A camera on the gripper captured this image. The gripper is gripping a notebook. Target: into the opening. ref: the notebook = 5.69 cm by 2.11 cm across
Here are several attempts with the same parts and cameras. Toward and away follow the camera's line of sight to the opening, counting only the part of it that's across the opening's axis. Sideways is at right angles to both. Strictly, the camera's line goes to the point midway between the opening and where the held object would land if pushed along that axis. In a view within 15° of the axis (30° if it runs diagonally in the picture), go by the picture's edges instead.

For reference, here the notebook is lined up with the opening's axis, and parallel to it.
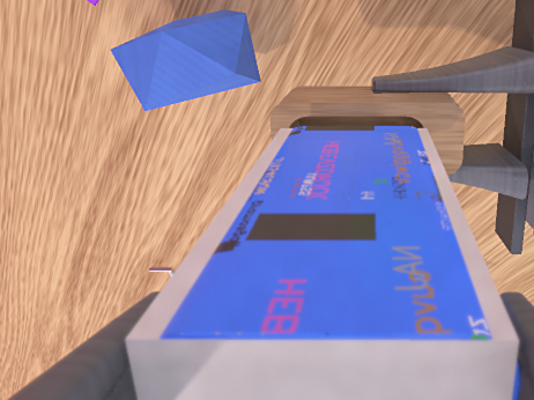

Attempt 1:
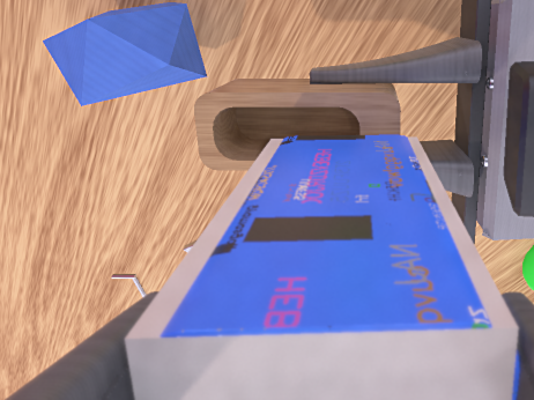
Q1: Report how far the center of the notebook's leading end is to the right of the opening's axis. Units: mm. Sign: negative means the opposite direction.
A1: 25

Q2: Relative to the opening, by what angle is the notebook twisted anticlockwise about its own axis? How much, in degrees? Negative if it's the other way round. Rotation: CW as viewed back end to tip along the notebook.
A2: 0.1

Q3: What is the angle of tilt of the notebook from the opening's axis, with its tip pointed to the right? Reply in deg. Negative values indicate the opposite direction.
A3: -1.6

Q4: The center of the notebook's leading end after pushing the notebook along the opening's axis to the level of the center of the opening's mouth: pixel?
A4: (346, 158)

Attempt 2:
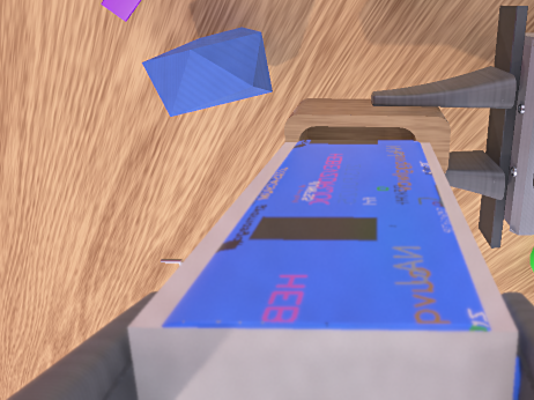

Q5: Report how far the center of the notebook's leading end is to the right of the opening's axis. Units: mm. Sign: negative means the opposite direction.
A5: 1

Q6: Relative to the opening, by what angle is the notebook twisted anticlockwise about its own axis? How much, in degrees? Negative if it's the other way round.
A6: 1.0

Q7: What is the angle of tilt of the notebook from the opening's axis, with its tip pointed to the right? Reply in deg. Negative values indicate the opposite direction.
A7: 1.1

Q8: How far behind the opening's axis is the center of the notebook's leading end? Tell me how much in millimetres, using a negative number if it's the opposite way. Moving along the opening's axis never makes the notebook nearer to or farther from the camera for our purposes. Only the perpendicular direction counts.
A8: -7

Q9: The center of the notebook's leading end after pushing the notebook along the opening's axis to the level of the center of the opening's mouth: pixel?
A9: (361, 135)

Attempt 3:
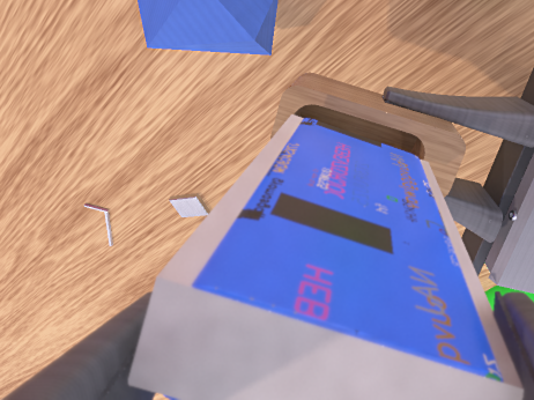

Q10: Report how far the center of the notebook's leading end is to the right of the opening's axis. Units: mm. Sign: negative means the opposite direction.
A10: -1

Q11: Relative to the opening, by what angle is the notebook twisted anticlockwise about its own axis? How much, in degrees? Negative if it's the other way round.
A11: -2.5

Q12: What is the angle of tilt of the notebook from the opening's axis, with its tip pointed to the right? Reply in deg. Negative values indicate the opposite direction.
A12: -0.3

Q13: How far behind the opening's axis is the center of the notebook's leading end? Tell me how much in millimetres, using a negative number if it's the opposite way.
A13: 3

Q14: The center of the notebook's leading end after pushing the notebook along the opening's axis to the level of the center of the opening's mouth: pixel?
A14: (355, 149)
